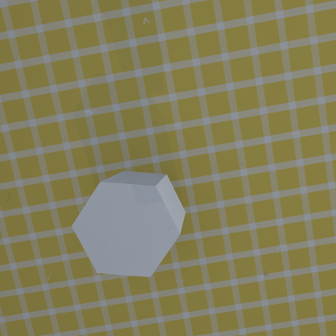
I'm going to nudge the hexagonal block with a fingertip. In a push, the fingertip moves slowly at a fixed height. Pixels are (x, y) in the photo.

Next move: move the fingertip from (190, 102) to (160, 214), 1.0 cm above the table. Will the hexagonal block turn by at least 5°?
Yes.

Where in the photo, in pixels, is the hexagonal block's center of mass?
(135, 218)
